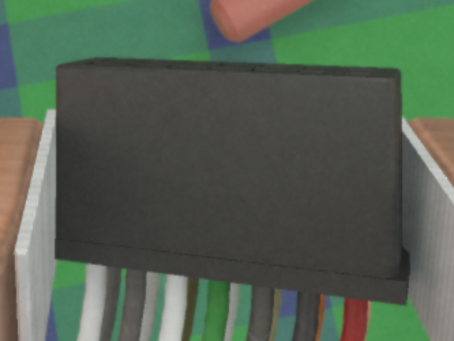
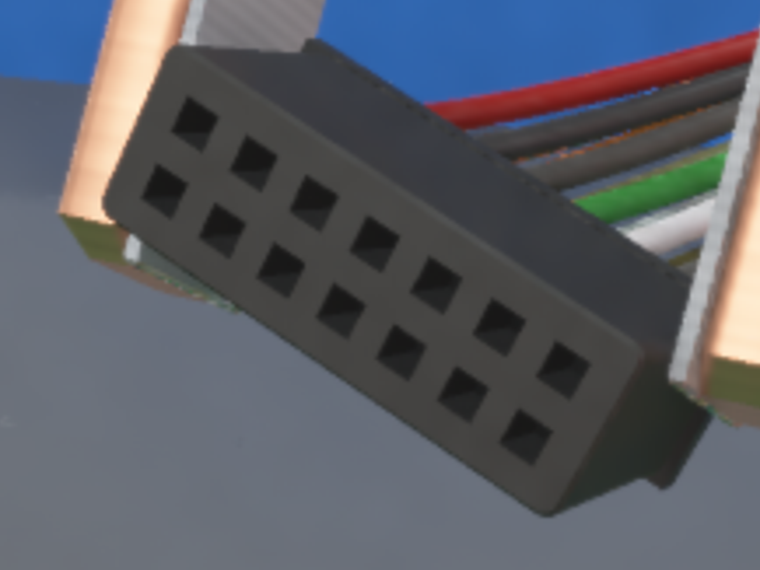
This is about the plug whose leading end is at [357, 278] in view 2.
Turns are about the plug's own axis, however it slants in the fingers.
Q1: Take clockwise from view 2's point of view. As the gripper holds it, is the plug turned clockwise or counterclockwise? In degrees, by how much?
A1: clockwise, 20°
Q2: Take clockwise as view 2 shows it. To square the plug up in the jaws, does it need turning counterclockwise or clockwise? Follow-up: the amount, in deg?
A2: counterclockwise, 20°
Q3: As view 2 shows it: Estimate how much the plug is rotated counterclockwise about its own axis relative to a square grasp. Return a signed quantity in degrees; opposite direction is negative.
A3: -20
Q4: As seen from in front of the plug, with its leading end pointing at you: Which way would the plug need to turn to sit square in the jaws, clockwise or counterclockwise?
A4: counterclockwise
